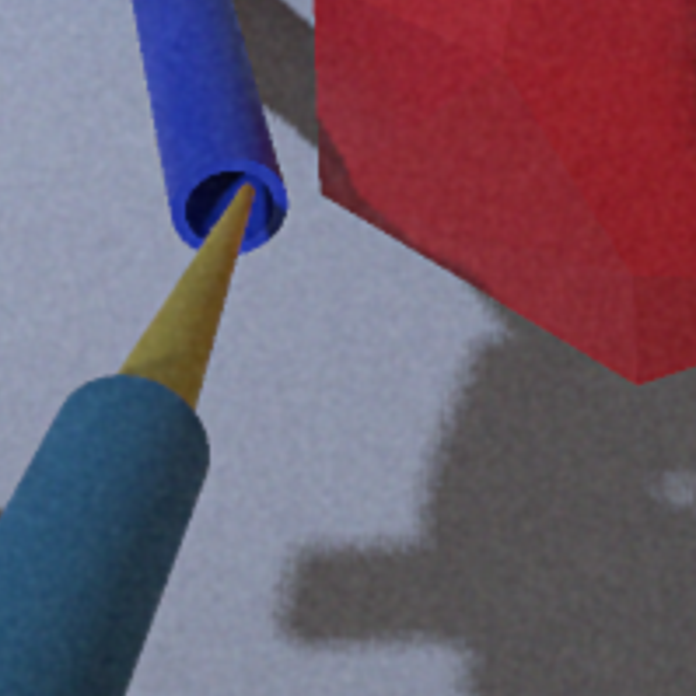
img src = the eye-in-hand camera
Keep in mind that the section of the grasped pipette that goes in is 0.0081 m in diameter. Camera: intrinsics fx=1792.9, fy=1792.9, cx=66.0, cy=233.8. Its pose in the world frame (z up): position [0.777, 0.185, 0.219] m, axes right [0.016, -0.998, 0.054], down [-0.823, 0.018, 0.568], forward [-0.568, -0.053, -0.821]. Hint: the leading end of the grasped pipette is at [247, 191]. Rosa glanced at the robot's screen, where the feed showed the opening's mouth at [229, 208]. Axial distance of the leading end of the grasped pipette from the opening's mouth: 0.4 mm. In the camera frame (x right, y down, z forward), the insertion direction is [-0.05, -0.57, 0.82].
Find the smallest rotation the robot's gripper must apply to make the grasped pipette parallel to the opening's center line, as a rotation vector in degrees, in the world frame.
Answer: [18, -11, 0]

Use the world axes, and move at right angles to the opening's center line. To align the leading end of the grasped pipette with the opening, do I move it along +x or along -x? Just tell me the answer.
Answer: -x

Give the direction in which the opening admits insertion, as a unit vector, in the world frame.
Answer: [0.00, 0.00, -1.00]

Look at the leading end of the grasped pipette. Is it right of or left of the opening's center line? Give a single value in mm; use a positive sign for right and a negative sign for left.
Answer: 2

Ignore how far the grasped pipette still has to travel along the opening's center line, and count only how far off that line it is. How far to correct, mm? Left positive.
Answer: 2 mm

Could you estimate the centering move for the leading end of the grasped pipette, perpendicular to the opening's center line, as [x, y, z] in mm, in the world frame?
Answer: [-2.4, 1.7, 0.0]

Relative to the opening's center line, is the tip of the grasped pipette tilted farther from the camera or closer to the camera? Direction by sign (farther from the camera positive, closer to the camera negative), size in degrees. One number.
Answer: 16

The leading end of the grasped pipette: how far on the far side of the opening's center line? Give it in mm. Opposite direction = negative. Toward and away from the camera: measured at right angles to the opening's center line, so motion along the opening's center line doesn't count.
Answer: -2

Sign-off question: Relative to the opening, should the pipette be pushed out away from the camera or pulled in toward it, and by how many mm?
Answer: Out away from the camera, 2 mm

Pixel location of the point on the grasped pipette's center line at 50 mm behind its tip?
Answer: [146, 412]

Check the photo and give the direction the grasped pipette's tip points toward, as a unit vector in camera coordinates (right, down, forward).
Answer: [0.25, -0.38, 0.89]

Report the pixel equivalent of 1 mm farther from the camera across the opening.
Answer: 7.7

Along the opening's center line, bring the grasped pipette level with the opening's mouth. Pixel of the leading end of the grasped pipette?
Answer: [247, 189]

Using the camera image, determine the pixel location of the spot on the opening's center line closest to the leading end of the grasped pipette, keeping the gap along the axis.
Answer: [229, 210]

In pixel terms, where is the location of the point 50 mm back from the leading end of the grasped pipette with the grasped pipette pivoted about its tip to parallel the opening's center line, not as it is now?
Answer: [330, 522]
